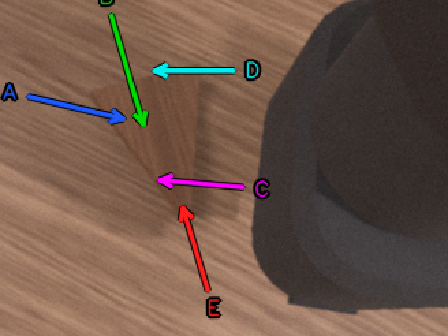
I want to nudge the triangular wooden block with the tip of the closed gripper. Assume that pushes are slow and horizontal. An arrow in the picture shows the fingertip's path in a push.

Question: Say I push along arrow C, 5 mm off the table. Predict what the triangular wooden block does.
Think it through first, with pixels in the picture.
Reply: The push goes from (242, 187) to (160, 180).
In the picture, it goes mostly left.
The center of mass is at (159, 127).
The push's line passes below the center of mass.
Pushing left, below the center of mass, turns it clockwise.
Answer: It slides, and turns clockwise by about 30° (seen from above).
